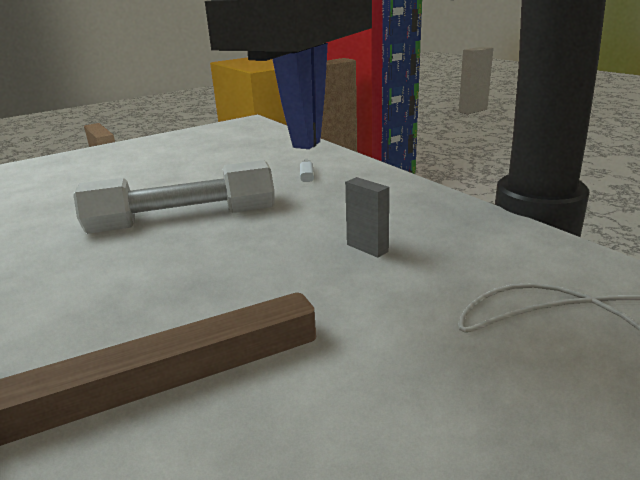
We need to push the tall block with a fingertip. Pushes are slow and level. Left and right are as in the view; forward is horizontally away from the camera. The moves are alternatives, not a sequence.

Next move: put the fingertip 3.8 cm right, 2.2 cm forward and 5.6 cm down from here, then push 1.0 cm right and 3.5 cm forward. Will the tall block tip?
Yes

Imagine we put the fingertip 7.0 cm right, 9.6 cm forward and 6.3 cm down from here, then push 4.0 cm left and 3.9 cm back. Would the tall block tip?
Yes.

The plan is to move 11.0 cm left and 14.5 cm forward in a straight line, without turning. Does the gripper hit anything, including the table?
No
